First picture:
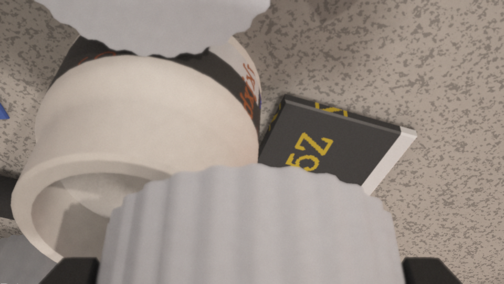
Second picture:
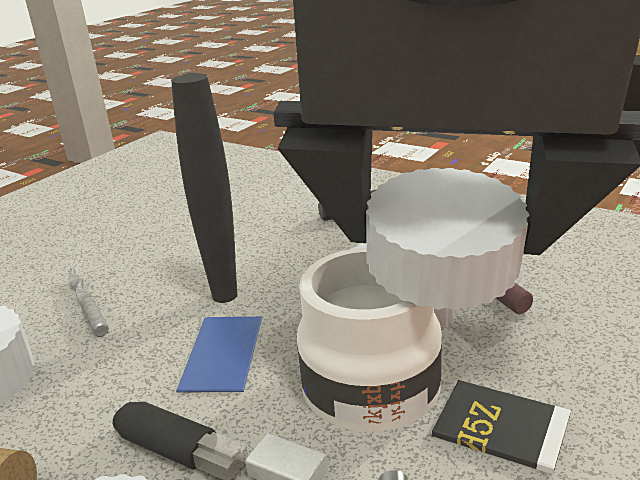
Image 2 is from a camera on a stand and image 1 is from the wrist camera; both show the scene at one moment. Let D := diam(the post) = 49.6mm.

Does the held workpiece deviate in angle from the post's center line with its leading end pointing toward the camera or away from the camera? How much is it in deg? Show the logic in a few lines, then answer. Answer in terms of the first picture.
If it were straight, the held workpiece would be seen about 57° from end-on
It's seen about 65° from end-on
Its tail end leans 65 - 57 = 8° away from the camera, so its leading end points toward the camera
=> toward, 8 degrees

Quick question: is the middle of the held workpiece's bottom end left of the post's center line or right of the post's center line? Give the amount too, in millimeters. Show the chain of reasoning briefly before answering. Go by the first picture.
Leading end at (250, 241), post at (127, 233)
Gap along the axis ≈ 5.4 mm
Pushed straight on, it lands at (252, 219)
Its miss has a component of 120.7 px right
Scale that way ≈ 4.73 px/mm
Offset = 120.7 / 4.73 = 25.5 mm
=> right, 25.5 mm

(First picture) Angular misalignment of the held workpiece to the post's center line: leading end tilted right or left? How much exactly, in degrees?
left, 4 degrees

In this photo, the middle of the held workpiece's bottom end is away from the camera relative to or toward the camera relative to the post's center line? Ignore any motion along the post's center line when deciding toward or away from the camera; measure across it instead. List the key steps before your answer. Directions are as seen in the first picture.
The first picture: leading end at (250, 241), post at (127, 233)
The second picture: leading end at (442, 258), post at (366, 278)
Let g be the gap along the axis, d the offset away from the first picture's camera, and s the offset to the right in the first picture
s ≈ 25.5 mm
In the first picture it looks -3.7 mm out along the axis: 0.85 g + 0.53 d - 0.07 s = -3.7
In the second picture it looks 6.2 mm out along the axis: 0.85 g - 0.49 d - 0.17 s = 6.2
Solving: g = 5.4 mm, d = -12.2 mm
=> toward

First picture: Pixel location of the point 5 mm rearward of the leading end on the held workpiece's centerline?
(250, 265)

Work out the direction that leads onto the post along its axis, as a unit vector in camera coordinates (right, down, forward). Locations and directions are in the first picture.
[0.05, -0.71, 0.70]

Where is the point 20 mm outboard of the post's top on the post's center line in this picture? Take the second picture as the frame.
(363, 230)

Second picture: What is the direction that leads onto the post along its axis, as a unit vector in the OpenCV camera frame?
[0.08, 0.88, 0.46]

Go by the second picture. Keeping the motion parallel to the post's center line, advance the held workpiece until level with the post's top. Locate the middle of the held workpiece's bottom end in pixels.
(441, 271)
